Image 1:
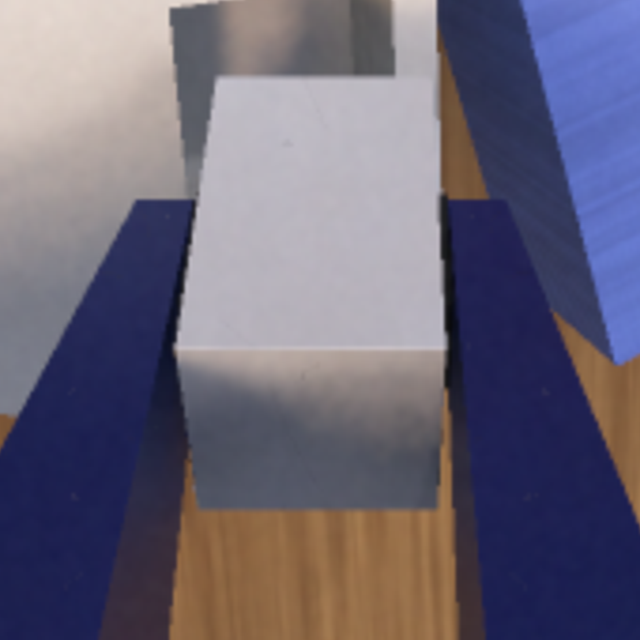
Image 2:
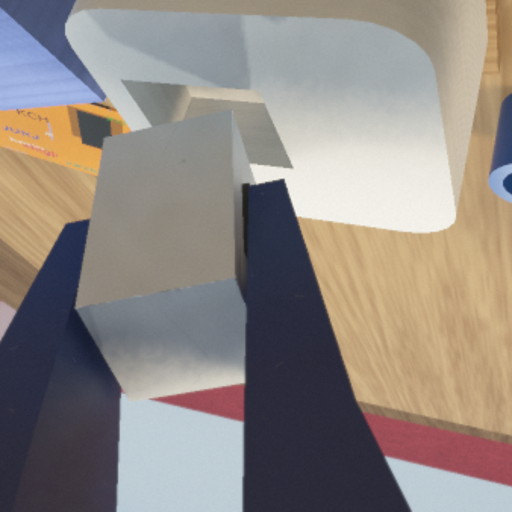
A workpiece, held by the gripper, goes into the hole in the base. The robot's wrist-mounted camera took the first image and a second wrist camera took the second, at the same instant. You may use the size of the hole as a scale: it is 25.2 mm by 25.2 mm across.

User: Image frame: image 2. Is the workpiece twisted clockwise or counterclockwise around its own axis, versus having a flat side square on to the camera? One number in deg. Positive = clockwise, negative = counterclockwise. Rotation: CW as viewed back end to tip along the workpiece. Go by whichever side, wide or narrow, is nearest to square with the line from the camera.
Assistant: -19
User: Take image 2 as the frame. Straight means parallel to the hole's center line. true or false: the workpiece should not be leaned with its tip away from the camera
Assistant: true
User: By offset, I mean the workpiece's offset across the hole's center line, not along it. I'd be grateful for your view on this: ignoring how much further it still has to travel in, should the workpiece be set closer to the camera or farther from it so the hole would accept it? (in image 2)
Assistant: farther
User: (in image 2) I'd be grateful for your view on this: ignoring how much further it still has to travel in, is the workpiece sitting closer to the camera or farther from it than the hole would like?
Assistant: closer
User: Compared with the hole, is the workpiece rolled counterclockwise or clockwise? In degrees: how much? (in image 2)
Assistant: counterclockwise, 1°
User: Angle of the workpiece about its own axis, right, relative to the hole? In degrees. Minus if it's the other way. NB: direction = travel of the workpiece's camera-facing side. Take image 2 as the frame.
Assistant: -1
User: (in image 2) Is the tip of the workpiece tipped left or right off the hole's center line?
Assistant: left
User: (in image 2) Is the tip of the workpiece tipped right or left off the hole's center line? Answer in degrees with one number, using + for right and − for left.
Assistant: -11
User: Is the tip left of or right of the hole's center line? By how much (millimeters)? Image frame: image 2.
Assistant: left, 1.3 mm
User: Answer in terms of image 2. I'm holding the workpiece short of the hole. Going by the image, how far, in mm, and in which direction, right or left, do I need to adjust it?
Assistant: 1.3 mm, right
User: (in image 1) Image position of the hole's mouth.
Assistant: (290, 101)
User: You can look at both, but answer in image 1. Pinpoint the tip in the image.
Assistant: (326, 157)
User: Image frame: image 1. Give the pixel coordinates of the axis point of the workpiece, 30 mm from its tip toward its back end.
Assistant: (316, 382)
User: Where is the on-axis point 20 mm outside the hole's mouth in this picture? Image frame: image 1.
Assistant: (357, 163)
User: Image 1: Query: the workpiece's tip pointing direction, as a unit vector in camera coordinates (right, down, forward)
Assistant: [0.00, -0.63, 0.78]
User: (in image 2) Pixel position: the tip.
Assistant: (186, 172)
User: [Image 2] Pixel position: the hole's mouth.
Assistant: (210, 125)
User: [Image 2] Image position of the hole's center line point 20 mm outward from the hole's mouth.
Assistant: (175, 227)
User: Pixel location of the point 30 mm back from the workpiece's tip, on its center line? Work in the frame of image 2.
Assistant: (180, 311)
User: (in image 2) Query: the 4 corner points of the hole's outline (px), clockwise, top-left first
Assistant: (120, 79), (258, 90), (294, 169), (170, 154)
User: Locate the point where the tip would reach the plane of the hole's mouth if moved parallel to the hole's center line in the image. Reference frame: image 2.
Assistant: (205, 117)
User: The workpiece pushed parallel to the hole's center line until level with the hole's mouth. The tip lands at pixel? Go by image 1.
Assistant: (292, 124)
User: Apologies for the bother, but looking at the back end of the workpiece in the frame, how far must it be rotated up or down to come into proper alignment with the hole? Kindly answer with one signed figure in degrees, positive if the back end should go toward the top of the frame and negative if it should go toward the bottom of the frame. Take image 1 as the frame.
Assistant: +19°
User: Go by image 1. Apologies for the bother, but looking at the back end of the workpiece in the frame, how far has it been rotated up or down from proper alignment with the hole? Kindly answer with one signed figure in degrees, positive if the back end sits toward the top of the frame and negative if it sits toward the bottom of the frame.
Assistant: -19°
